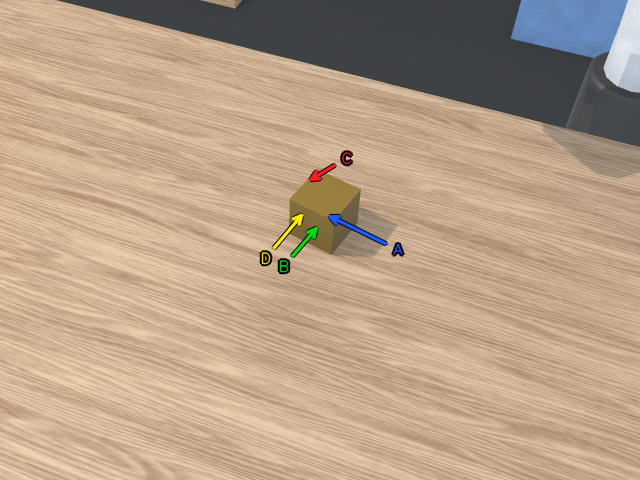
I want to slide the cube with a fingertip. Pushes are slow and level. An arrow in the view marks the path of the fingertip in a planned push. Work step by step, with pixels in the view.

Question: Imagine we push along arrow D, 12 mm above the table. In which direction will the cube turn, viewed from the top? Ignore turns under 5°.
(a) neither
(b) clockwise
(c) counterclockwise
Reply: Center of mass: (324, 211)
Path: (274, 247) to (301, 215)
Looking along the push, its line passes 18 mm left of the center of mass.
Pushing on the left turns it clockwise.
Answer: b
